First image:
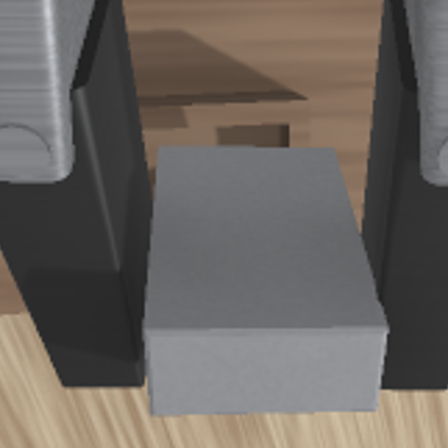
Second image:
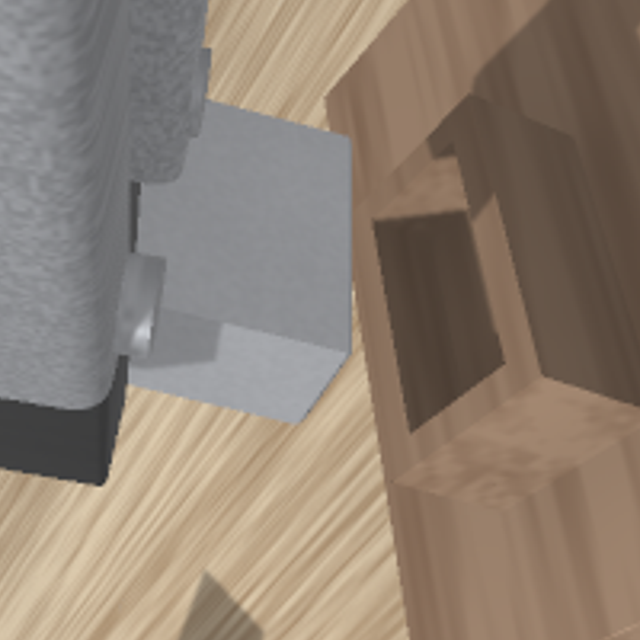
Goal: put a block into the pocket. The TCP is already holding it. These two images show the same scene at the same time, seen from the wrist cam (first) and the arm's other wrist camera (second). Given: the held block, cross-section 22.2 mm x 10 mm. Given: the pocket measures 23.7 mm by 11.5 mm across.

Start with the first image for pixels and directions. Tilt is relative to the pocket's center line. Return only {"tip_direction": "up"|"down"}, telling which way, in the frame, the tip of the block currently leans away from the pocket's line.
{"tip_direction": "up"}
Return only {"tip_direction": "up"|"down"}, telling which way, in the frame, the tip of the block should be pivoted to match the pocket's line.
{"tip_direction": "down"}
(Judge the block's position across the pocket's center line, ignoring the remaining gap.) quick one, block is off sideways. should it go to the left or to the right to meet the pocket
to the left
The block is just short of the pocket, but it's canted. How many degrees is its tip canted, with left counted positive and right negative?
-7°
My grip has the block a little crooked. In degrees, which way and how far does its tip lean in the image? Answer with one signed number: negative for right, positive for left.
-7°
